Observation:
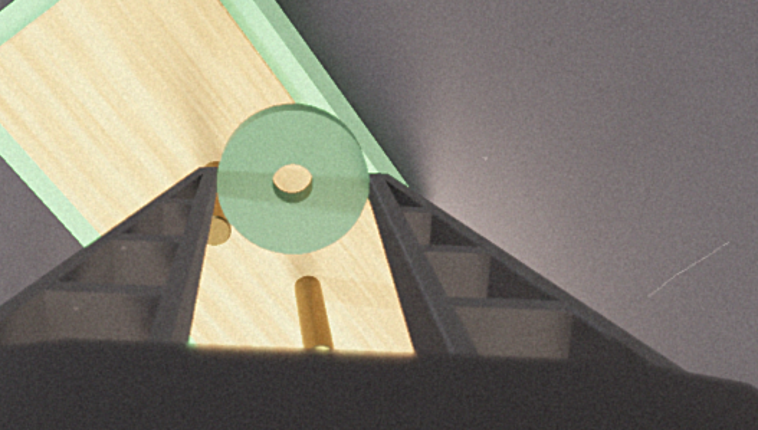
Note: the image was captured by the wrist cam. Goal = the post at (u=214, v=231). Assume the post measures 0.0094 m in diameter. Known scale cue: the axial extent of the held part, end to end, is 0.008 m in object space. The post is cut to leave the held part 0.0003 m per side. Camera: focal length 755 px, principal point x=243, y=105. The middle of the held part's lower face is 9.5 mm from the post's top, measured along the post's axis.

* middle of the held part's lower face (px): x=291, y=173
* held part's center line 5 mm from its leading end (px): x=292, y=180
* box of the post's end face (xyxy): [199, 218, 229, 244]
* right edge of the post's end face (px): x=229, y=230
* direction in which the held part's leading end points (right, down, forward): [0.04, -0.23, 0.97]
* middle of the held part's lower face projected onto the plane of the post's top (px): x=288, y=158

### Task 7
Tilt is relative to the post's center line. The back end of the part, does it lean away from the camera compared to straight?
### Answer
No

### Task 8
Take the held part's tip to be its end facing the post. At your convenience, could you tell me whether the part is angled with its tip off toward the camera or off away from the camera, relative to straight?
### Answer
Away

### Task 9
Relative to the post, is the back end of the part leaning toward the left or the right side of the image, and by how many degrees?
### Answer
Toward the left side, 3 degrees

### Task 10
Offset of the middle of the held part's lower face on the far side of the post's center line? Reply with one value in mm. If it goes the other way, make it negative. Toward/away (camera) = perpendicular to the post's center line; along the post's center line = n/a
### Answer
-20.1

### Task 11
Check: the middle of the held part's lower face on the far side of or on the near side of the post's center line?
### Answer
near side
